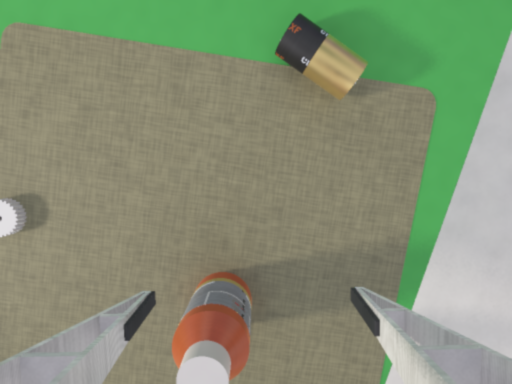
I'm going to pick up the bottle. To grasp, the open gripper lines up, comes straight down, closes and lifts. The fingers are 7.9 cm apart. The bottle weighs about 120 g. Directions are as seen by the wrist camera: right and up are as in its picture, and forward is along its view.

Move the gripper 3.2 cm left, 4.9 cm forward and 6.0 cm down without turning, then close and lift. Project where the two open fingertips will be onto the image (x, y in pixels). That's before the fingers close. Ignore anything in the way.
(125, 376) and (267, 373)

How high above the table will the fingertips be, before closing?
9.8 cm

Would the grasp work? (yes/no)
yes

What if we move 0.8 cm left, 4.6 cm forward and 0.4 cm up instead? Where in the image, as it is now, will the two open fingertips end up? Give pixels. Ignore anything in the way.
(166, 263) and (310, 260)

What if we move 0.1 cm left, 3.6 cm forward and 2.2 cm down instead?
(175, 317) and (328, 314)

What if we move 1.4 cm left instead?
(122, 297) and (316, 293)

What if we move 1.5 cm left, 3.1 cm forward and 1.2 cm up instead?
(144, 252) and (301, 249)

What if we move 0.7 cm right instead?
(174, 297) and (368, 293)

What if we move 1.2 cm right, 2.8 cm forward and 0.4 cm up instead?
(197, 271) and (358, 267)

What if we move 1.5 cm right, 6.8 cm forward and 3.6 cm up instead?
(214, 203) and (343, 201)
